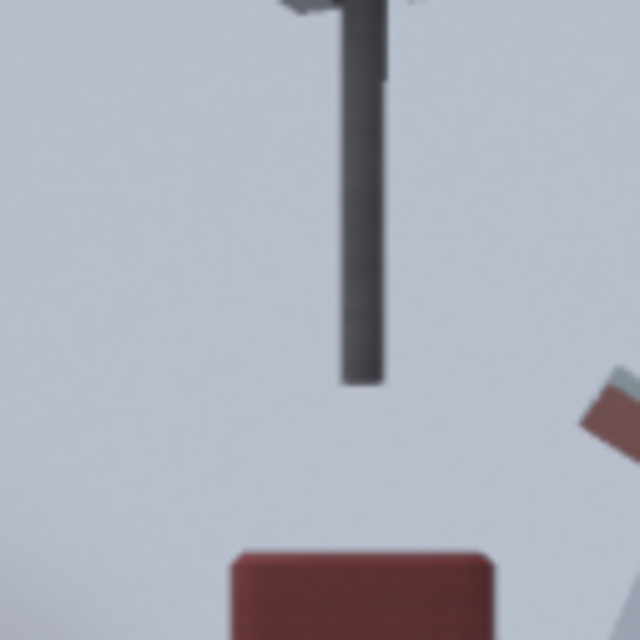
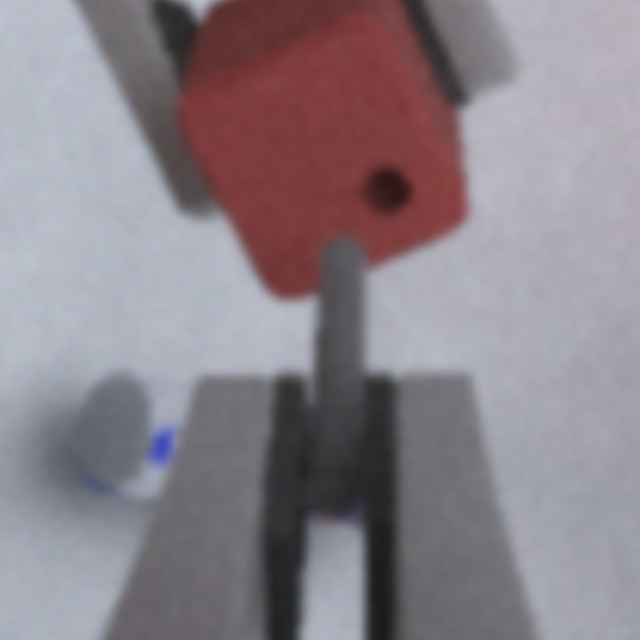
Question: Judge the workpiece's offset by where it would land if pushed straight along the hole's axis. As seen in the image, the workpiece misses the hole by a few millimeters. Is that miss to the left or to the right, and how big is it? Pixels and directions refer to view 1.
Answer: To the right, 3.6 mm
